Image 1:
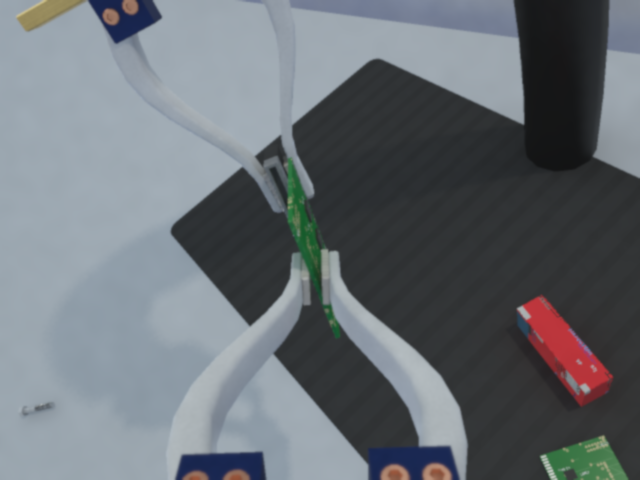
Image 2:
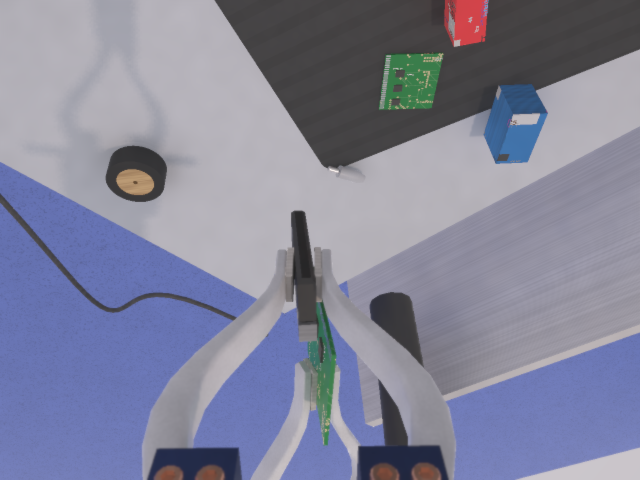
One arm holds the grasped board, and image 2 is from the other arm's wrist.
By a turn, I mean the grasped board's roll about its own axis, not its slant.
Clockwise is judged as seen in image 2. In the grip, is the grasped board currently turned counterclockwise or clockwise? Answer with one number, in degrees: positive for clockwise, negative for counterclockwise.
15
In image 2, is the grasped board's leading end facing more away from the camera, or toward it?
Toward
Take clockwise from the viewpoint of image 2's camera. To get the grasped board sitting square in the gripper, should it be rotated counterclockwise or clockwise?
Counterclockwise
